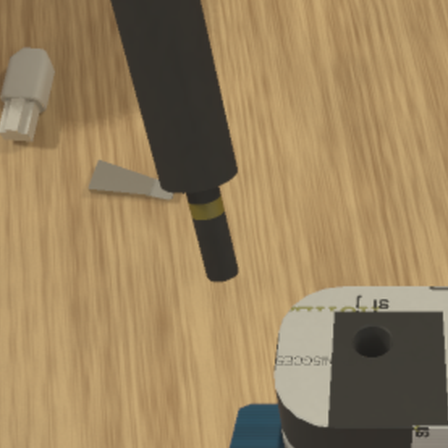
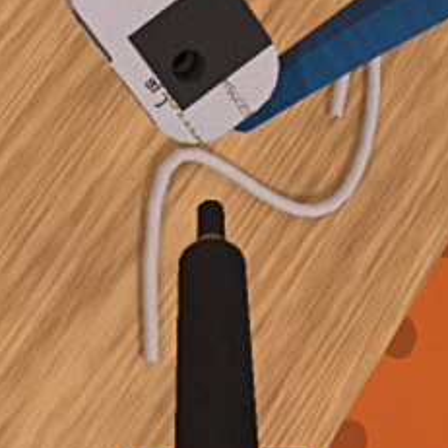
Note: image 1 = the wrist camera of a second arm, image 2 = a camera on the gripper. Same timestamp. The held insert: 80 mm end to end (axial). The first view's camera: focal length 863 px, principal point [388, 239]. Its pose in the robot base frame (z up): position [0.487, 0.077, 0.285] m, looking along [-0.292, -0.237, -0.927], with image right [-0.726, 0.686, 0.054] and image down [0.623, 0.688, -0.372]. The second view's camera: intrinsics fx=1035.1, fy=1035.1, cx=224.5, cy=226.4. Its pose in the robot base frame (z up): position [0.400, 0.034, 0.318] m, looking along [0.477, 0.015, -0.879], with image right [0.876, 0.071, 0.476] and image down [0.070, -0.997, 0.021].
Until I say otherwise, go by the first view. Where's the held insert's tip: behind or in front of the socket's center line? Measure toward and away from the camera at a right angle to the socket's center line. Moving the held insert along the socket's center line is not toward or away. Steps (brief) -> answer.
The first view: tip at [223, 274], socket at [372, 340]
The second view: tip at [210, 210], socket at [188, 66]
Let g be the gap along the axis, d the offset away from the first view's camera, and s the offset to the right in the first view
s ≈ -17.5 mm
In the first view it looks 9.0 mm out along the axis: 0.61 g + 0.79 d + 0.11 s = 9.0
In the second view it looks 13.8 mm across the axis (down is positive): 1.0 d - 0.04 s = 13.8
Solving: g = 0.9 mm, d = 13.1 mm
Answer: Behind
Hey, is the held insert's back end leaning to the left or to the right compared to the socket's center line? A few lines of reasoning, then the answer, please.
Tip at [223, 274]
30 mm back along its center line: [167, 47]
If it were straight, that would be at [183, 83]
The difference has a component of 19.6 px to the left
At about 9.31 px/mm, that's 19.6 / 9.31 = 2.1 mm
Its back end leans asin(2.1 / 30) = 4° that way, so its tip points to the right
Answer: Left
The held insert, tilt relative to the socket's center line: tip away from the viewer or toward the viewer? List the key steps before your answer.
If it were straight, the held insert would be seen about 43° from end-on
It's seen about 63° from end-on
Its back end leans 63 - 43 = 20° away from the viewer, so its tip points toward the viewer
Answer: Toward
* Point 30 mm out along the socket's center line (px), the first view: [368, 151]
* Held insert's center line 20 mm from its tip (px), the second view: [212, 293]
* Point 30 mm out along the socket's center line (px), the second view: [236, 110]
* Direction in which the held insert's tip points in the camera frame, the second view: [-0.03, -0.58, 0.82]
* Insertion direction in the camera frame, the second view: [-0.22, -0.31, 0.92]
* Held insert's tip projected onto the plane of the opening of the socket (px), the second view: [209, 208]
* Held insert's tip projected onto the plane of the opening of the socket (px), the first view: [224, 278]
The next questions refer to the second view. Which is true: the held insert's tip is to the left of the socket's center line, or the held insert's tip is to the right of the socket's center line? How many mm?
3.0 mm right
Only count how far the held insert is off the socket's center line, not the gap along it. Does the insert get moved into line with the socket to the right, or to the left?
left
